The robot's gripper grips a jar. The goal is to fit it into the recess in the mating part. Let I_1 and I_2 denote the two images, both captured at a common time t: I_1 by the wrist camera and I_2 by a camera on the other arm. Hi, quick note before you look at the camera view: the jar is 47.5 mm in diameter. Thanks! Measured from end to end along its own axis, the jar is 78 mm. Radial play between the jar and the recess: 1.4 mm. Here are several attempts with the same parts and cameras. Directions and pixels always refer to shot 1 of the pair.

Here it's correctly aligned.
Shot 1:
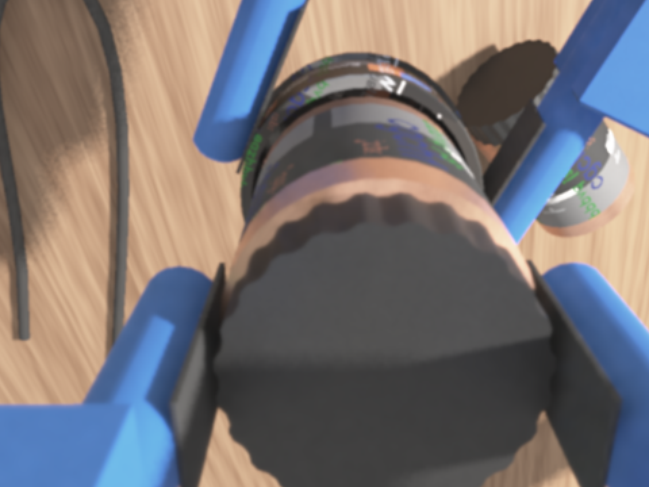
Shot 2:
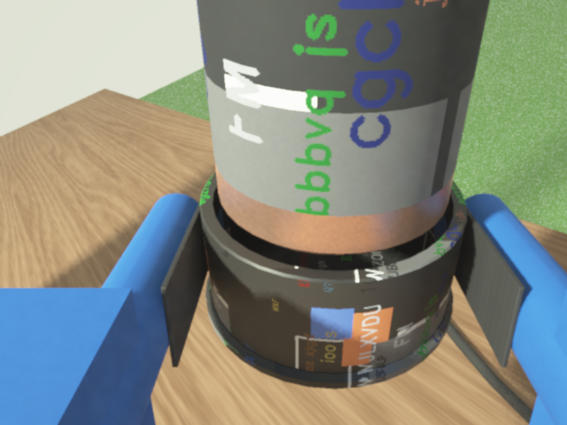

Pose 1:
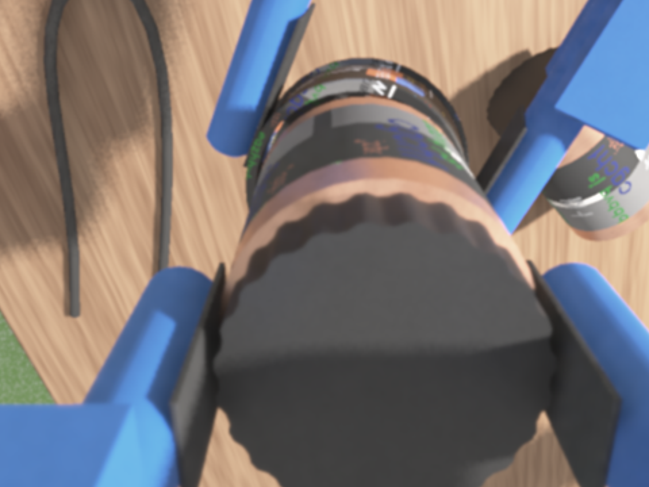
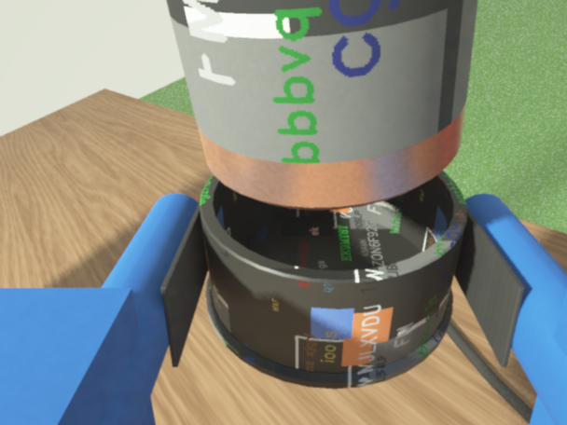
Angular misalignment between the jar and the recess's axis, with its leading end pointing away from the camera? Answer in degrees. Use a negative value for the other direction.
1
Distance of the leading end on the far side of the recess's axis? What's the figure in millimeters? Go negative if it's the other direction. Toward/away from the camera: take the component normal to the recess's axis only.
-3.5
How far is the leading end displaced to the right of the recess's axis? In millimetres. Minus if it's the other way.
1.7
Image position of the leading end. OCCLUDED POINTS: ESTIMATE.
x=361, y=201
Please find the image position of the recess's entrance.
x=355, y=195
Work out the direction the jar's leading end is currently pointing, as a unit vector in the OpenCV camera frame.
[0.00, -0.43, 0.90]

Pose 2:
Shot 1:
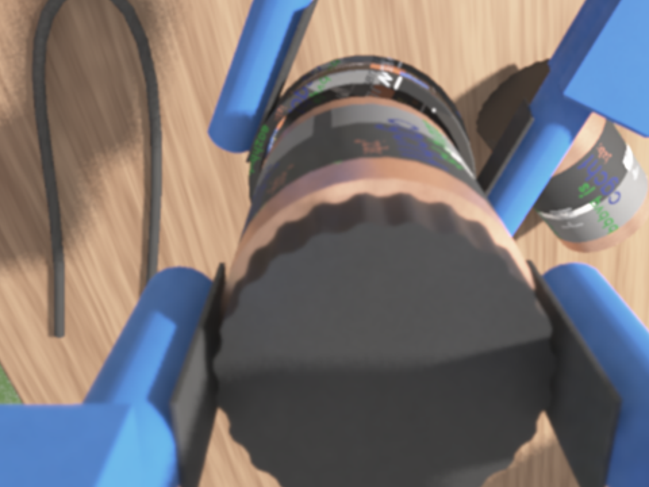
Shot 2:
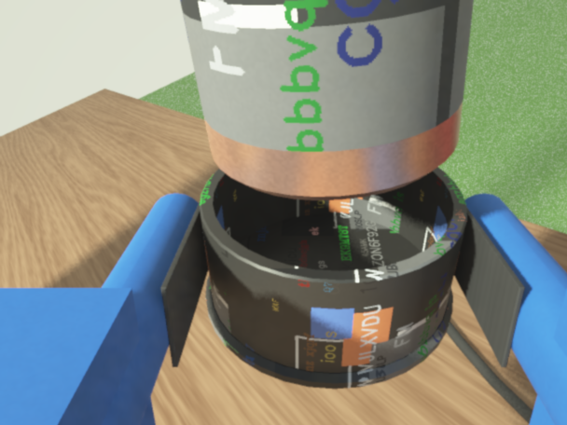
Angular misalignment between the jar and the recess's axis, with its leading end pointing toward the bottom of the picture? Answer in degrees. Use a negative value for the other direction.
-3
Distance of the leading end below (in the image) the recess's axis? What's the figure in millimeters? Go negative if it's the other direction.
-0.4
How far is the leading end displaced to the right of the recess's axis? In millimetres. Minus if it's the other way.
0.5
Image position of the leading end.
x=361, y=201
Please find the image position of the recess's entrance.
x=360, y=189
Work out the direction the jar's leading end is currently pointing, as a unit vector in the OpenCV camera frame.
[0.00, -0.43, 0.90]

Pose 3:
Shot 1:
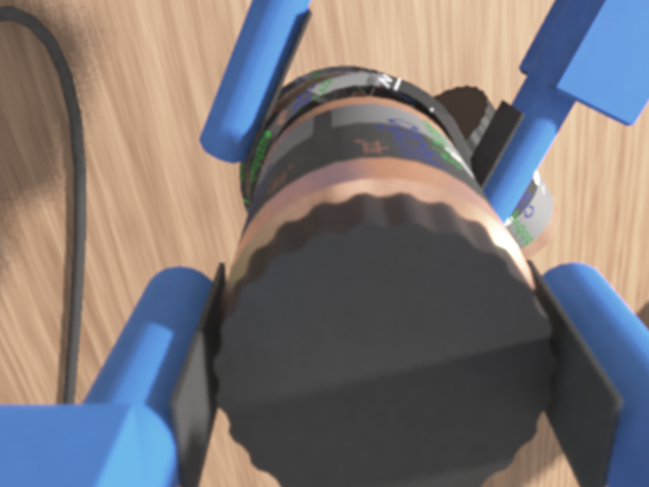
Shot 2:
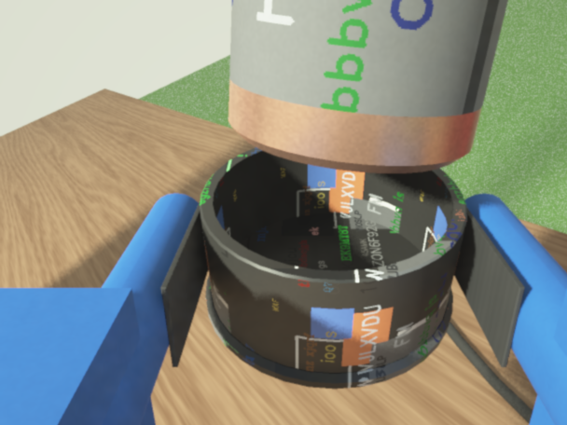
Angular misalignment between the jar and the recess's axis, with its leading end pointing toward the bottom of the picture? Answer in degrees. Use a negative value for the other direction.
-8
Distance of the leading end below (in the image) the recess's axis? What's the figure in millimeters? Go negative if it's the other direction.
0.1
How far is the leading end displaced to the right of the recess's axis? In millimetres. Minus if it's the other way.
-3.1
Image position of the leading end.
x=361, y=201
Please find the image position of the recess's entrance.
x=363, y=191
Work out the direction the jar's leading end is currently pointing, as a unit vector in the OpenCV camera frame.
[0.00, -0.43, 0.90]

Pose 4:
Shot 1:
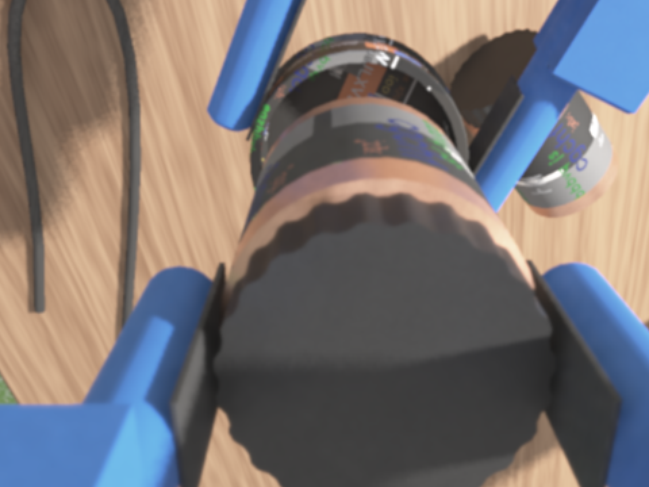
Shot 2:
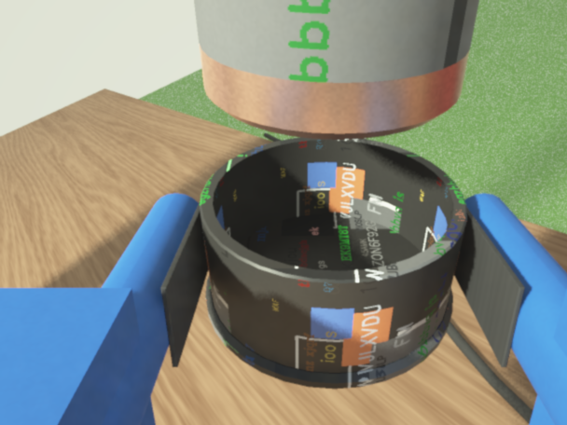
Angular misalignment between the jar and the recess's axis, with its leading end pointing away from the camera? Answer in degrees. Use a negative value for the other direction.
0
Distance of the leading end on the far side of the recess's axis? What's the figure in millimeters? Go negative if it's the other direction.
2.4
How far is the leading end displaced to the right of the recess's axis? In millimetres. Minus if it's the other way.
-0.5
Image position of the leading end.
x=361, y=201
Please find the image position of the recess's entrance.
x=358, y=165
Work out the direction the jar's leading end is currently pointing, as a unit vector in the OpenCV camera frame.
[0.00, -0.43, 0.90]

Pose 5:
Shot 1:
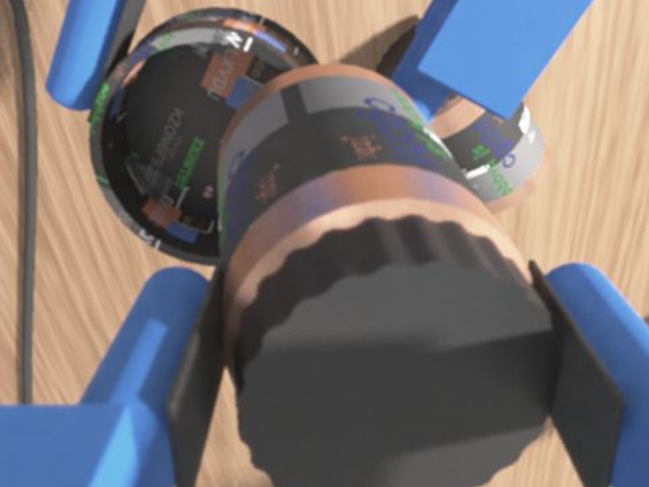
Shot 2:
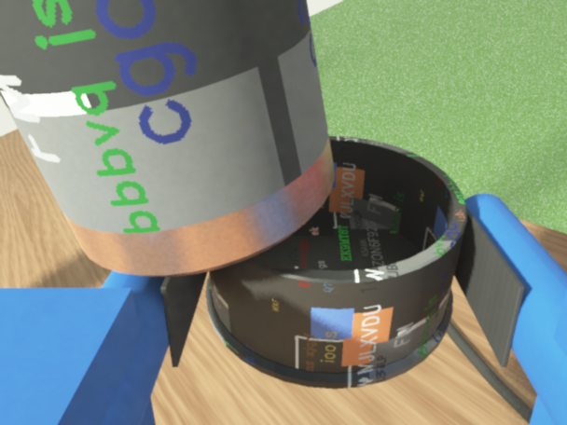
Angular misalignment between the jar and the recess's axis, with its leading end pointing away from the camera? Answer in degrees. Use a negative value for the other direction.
-4
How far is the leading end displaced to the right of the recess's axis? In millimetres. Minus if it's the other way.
25.3
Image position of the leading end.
x=325, y=168
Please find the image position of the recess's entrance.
x=211, y=157
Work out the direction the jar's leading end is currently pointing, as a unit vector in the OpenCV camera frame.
[-0.14, -0.56, 0.82]
